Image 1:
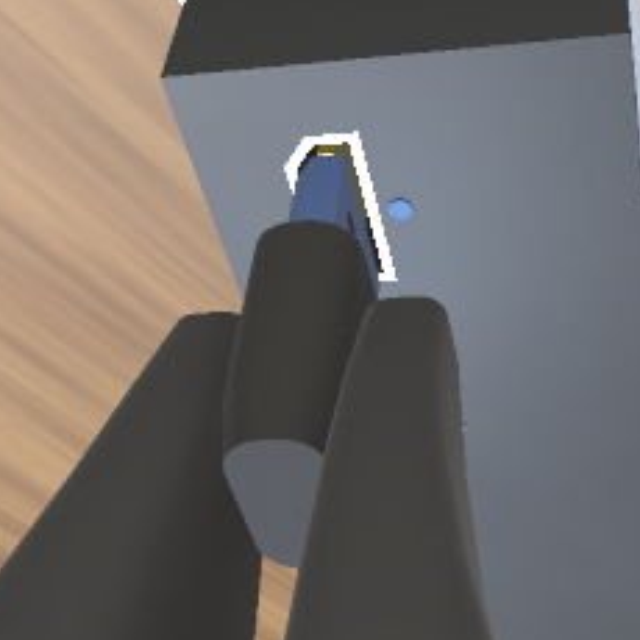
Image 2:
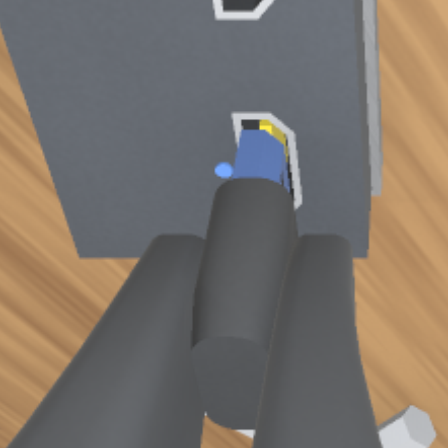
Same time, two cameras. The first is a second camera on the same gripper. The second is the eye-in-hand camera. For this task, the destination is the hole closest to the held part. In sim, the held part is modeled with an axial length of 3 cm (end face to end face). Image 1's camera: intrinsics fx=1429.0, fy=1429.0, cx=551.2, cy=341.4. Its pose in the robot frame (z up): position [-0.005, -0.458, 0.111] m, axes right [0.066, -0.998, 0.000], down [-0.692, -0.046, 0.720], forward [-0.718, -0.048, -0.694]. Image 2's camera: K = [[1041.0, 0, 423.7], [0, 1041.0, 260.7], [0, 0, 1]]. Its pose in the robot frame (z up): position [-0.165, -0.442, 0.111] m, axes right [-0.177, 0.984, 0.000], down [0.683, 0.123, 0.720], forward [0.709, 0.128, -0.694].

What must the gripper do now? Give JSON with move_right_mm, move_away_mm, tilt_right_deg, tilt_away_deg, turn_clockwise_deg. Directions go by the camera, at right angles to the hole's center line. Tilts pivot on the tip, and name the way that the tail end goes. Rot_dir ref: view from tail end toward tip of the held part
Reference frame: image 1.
{"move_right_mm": 0.0, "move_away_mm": 0.1, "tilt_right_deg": 0, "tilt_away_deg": 0, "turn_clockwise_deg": 0}
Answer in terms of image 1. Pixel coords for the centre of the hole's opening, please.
[338, 212]
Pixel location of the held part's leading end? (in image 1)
[337, 220]
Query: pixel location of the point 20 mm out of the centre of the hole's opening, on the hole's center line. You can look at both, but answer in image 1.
[310, 390]
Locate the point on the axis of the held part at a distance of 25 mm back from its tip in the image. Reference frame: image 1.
[300, 454]
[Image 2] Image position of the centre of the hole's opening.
[269, 168]
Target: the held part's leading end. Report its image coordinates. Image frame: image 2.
[268, 176]
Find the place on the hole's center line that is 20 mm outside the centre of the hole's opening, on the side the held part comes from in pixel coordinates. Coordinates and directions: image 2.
[249, 298]
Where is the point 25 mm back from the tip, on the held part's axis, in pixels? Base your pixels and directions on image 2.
[242, 347]
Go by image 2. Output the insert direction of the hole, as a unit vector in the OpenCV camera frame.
[0.00, -0.72, 0.69]
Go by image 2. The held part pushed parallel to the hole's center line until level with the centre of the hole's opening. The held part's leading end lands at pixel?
[269, 169]
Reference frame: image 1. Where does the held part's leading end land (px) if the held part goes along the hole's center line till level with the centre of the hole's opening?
[338, 210]
